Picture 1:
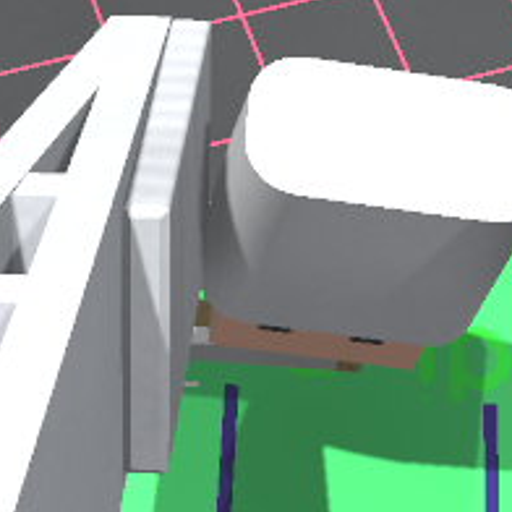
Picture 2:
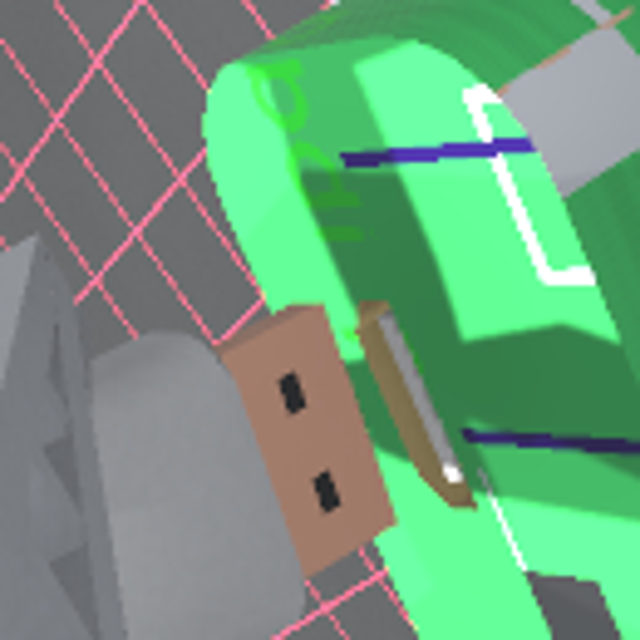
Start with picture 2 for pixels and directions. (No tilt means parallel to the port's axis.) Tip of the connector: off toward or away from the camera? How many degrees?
Away, 6°

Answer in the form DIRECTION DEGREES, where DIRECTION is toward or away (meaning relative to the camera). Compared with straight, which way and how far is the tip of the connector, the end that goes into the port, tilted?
away 6

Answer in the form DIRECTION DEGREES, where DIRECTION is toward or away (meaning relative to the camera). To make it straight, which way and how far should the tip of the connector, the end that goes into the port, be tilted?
toward 6

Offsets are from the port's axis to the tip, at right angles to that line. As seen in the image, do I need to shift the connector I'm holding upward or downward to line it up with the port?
downward

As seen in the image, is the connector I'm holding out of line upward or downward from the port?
upward

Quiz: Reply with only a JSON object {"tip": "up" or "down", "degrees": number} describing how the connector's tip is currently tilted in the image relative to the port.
{"tip": "down", "degrees": 4}

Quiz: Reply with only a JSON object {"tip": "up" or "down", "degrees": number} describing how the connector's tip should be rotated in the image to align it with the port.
{"tip": "up", "degrees": 4}

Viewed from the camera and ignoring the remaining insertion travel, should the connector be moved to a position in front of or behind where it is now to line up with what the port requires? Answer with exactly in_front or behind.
behind

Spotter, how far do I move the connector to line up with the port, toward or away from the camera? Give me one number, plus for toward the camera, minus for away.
-3 mm
